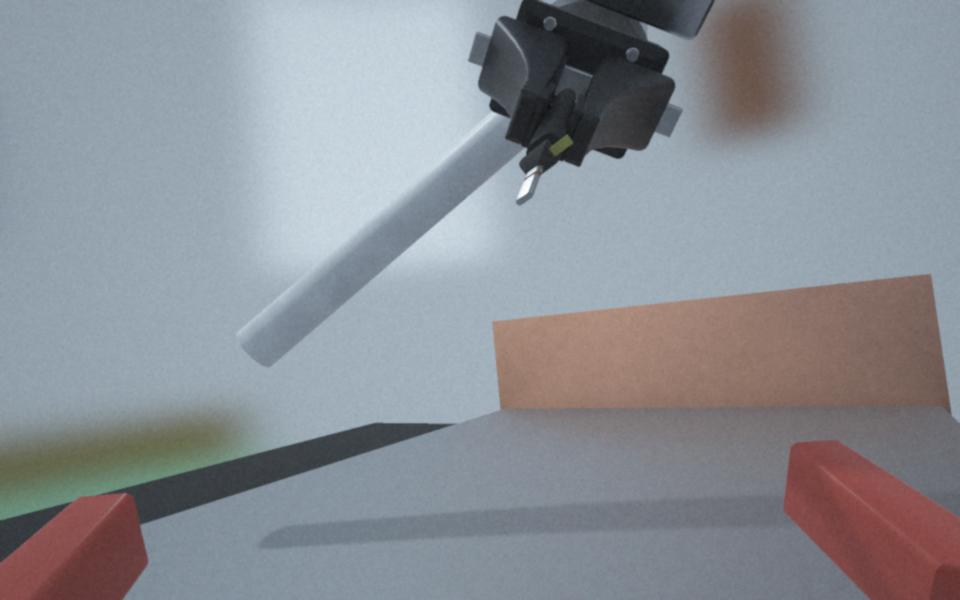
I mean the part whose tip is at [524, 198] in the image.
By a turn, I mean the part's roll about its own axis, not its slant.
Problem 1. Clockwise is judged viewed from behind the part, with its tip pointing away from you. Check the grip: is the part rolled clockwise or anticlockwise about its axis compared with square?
Anticlockwise

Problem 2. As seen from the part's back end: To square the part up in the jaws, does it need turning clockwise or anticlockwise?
Clockwise
